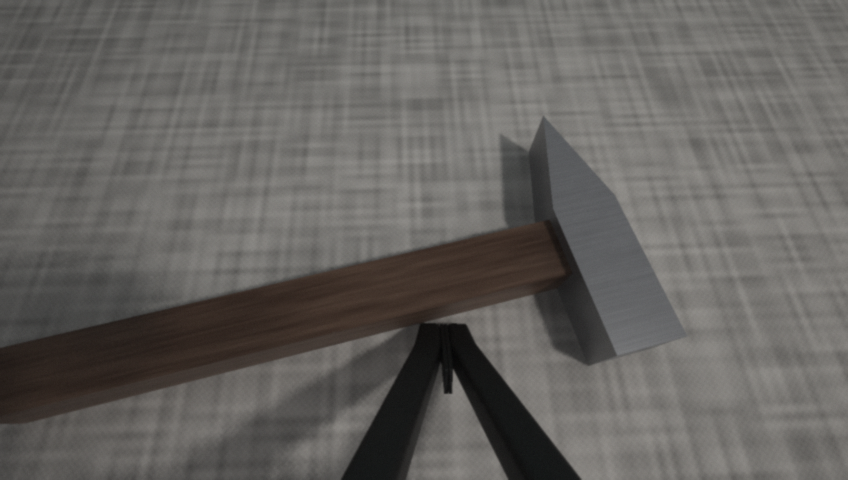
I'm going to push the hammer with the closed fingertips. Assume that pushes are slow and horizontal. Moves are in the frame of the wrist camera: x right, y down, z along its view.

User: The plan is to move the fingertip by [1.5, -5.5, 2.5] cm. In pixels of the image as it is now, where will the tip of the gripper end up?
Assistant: [472, 209]

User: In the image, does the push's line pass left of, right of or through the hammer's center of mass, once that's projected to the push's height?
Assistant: Left of it

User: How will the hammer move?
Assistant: It slides, and turns clockwise by about 50° (seen from above).

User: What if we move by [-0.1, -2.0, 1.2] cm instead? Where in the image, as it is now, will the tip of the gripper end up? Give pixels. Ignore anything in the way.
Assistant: [439, 284]
